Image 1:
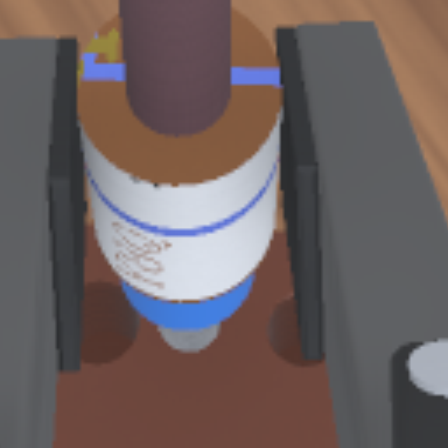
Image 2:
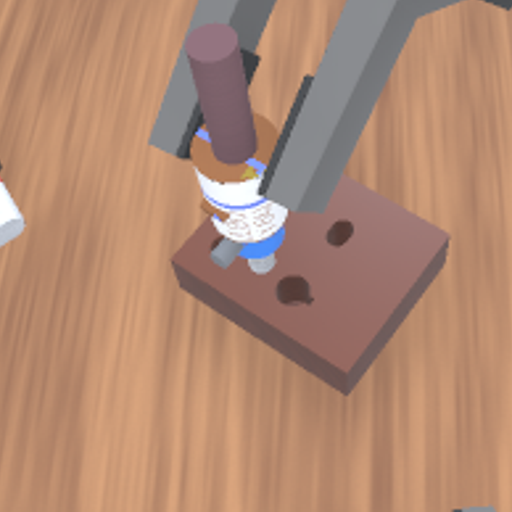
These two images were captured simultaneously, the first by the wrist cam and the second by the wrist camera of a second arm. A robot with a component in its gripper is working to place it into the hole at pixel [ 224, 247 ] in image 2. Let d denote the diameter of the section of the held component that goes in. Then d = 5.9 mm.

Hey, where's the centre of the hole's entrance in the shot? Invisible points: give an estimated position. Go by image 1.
(303, 329)
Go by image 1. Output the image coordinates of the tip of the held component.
(189, 321)
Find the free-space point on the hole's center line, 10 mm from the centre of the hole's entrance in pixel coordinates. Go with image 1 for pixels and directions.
(304, 287)
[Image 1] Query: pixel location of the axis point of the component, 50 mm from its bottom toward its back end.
(177, 49)
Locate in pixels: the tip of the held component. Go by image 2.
(262, 262)
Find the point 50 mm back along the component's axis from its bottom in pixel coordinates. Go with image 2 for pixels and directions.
(230, 126)
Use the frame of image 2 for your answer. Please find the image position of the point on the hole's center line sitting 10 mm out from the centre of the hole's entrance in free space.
(219, 224)
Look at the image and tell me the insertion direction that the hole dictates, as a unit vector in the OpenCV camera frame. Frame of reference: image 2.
[0.01, 0.47, 0.88]
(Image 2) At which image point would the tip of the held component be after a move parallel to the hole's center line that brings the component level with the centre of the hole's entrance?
(263, 268)
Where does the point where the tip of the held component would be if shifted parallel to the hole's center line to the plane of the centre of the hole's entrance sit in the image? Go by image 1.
(190, 333)
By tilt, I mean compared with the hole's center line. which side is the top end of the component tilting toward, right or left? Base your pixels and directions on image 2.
left
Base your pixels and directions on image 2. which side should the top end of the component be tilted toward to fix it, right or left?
right
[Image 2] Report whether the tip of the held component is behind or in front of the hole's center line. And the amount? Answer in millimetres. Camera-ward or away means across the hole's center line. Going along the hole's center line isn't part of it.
in front, 7.5 mm
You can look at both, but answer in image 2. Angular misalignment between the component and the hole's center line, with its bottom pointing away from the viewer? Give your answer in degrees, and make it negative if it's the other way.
1
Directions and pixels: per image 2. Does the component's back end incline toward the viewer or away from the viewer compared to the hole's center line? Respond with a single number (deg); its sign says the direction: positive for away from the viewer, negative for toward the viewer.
-1
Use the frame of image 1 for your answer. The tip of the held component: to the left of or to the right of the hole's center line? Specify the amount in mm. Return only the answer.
left, 10.8 mm
